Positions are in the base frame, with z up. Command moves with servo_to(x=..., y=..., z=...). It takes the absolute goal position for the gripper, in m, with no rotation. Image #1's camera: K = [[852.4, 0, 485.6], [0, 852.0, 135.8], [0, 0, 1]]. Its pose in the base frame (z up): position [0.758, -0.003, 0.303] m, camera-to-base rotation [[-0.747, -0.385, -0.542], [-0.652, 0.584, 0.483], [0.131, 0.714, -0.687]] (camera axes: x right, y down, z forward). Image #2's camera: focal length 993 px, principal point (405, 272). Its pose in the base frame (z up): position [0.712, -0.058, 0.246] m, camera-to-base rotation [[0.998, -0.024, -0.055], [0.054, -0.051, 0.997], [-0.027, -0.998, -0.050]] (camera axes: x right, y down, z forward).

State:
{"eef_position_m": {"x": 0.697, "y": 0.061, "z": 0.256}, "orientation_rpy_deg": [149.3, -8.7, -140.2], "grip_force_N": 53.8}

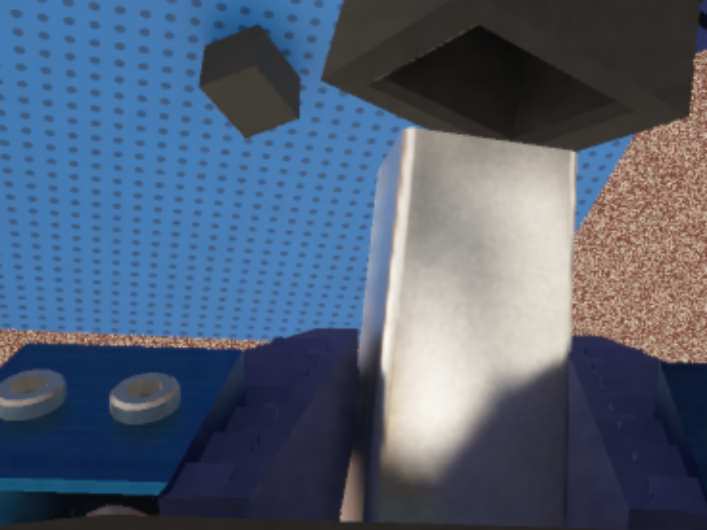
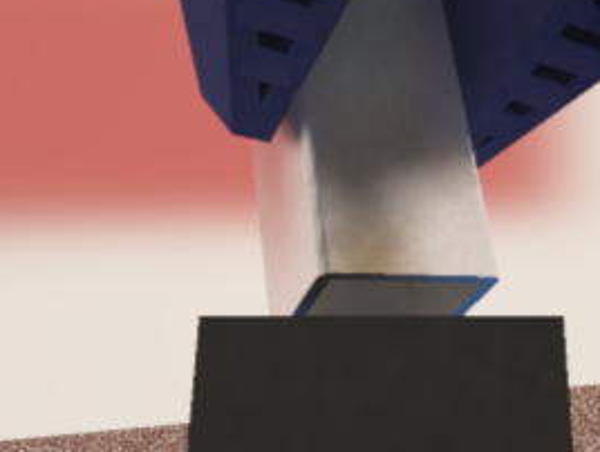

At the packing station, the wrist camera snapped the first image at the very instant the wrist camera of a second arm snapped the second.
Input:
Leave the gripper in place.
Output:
servo_to(x=0.697, y=0.061, z=0.256)
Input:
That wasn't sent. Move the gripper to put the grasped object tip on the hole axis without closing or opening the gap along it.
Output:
servo_to(x=0.698, y=0.058, z=0.257)
